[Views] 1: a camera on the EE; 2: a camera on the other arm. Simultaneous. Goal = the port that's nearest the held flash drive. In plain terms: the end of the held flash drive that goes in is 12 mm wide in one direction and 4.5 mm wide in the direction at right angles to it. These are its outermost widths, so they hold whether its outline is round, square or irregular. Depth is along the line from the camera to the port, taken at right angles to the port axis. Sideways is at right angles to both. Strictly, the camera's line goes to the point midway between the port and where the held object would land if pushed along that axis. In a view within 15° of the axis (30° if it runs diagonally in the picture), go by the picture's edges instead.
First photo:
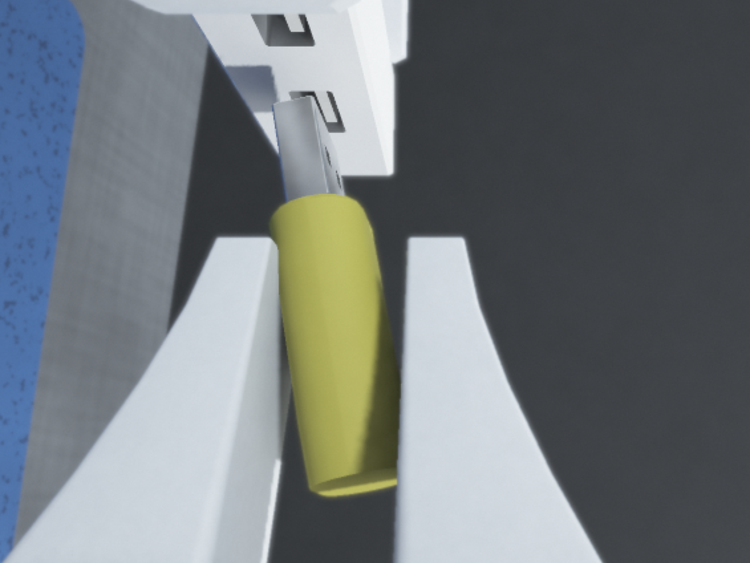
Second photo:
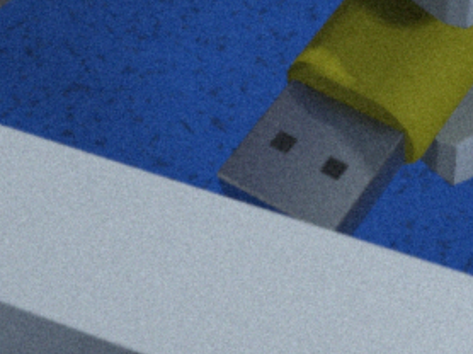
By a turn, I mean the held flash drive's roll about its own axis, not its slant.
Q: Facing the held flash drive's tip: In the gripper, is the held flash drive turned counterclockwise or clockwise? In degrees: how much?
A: Clockwise, 4.3°
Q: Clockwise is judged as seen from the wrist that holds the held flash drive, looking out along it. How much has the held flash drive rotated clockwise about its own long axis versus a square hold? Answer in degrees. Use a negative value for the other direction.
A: -4.3
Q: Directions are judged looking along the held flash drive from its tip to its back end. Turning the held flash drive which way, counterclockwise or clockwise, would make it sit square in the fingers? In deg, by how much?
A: Counterclockwise, 4.3°
